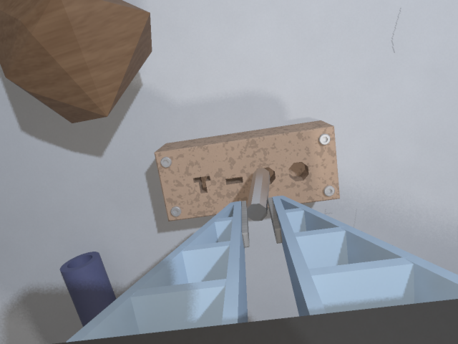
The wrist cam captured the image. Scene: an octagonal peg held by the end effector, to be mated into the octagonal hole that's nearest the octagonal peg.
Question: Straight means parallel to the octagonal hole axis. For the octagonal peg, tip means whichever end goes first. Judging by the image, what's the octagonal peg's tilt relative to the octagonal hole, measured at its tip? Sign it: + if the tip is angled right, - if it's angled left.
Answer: 6°
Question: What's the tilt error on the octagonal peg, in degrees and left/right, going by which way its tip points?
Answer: 6° right
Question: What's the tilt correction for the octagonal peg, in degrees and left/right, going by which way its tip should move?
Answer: 6° left
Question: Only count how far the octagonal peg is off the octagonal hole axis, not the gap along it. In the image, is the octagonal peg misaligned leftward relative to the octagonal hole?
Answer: Yes
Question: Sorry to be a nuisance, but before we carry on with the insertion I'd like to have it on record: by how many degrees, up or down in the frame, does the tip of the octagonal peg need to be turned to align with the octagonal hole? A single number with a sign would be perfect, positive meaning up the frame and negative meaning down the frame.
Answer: -10°
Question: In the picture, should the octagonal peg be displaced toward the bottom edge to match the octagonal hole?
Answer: Yes
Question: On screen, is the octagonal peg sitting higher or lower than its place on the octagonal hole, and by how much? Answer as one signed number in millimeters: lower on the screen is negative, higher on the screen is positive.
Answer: +2 mm
